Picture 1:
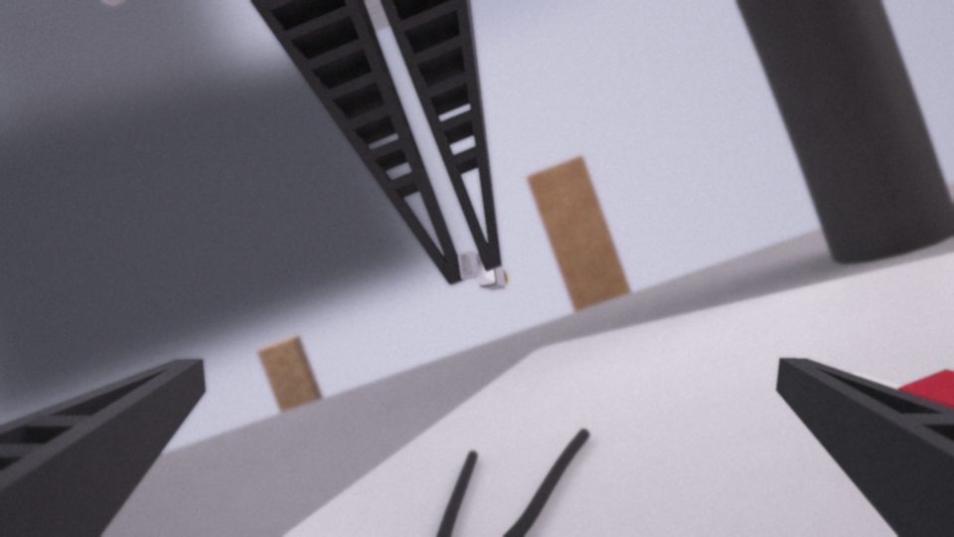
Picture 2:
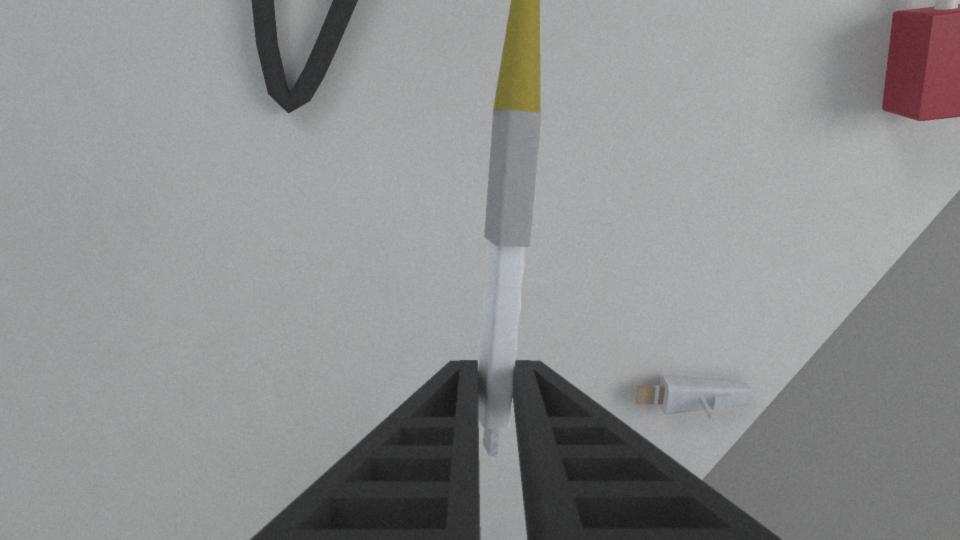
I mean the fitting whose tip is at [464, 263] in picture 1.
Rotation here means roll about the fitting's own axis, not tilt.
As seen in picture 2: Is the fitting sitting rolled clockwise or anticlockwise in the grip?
Anticlockwise

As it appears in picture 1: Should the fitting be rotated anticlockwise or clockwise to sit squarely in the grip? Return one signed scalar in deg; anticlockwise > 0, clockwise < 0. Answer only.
13

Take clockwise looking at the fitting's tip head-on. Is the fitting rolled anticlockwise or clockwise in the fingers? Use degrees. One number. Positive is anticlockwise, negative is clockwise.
-13
